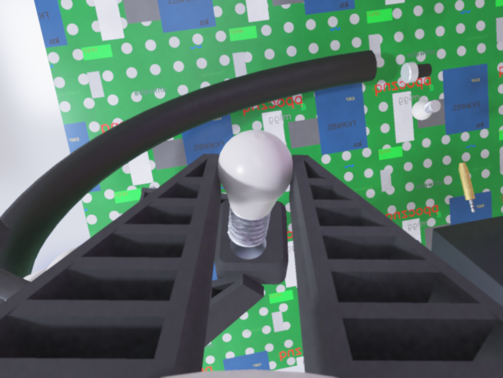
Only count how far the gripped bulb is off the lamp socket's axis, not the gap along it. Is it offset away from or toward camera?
Toward
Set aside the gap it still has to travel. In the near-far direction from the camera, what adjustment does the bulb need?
Move it farther from the camera.
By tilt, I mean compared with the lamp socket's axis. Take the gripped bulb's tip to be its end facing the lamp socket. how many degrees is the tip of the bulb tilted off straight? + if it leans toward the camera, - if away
+12.5°
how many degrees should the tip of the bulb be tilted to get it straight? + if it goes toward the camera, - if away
-12.5°
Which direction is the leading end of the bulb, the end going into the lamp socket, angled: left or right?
left
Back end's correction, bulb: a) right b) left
b
